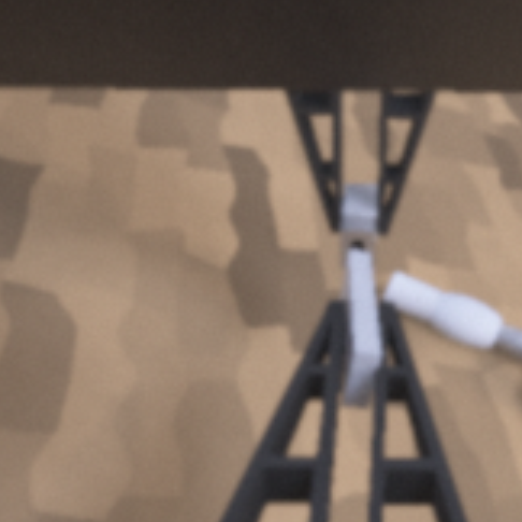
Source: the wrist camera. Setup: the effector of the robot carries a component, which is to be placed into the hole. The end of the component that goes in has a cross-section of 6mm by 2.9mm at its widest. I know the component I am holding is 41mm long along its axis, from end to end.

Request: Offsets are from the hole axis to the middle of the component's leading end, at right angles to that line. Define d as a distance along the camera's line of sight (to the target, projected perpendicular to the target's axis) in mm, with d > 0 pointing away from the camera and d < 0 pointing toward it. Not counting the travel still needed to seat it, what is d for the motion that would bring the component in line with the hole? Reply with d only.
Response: 20
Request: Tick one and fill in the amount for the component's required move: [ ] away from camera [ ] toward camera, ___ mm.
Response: Away from camera, 20 mm
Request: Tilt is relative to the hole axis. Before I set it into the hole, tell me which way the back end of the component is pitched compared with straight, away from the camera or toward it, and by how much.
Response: Toward the camera by 8°
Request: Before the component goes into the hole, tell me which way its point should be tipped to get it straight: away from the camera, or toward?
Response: Toward
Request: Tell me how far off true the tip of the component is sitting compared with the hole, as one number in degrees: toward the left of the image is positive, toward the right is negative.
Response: 4°
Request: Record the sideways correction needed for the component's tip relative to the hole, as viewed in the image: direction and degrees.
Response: Right, 4°
